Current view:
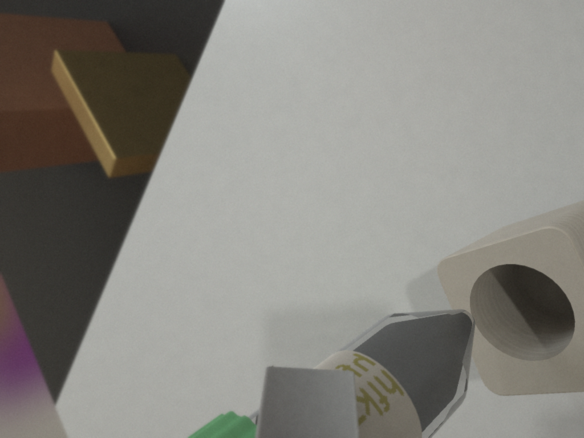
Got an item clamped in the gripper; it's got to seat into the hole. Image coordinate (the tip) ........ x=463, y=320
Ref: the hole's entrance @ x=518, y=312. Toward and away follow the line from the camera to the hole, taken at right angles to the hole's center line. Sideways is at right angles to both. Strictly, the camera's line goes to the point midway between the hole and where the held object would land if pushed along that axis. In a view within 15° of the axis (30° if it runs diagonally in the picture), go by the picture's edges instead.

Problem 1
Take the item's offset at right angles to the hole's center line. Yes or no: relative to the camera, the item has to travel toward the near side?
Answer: Yes
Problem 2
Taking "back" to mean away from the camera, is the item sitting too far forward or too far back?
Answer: too far back
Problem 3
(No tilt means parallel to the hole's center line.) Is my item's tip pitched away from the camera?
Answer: No.
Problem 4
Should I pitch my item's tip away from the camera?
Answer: Yes.
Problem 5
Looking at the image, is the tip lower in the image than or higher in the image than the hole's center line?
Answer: Higher
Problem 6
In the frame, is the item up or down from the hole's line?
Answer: It's up from the line in the frame.
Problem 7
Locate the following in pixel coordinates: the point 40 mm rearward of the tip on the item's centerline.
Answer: x=380, y=395
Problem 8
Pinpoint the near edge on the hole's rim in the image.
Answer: x=556, y=283
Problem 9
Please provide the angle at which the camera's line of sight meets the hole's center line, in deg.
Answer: 30 degrees
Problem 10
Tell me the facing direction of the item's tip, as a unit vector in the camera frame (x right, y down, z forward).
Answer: [0.72, -0.31, 0.62]
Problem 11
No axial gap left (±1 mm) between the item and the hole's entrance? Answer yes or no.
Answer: No
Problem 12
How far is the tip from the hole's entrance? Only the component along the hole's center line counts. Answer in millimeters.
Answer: 11.8 mm
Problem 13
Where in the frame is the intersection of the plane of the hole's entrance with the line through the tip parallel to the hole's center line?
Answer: x=481, y=306
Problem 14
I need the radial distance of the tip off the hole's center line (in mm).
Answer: 10.7 mm
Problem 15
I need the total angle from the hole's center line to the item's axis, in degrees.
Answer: 7 degrees
